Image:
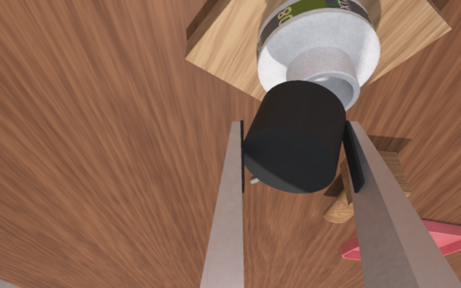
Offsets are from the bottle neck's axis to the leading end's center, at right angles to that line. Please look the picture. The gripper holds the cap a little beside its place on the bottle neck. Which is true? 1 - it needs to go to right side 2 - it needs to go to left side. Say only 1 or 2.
1
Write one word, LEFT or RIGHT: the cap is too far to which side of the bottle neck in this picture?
LEFT
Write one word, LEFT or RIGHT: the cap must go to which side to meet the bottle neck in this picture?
RIGHT
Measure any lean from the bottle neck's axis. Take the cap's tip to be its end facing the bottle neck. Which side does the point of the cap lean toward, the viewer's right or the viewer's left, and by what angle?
The viewer's right, 17°
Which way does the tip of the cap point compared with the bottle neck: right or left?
Right
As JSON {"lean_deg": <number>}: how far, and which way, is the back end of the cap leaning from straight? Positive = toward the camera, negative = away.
{"lean_deg": 12}
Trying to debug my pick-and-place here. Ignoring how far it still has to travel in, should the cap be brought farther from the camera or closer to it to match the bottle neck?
Farther
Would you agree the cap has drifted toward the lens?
Yes
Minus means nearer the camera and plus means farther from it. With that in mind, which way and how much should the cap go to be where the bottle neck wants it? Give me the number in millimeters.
+7 mm
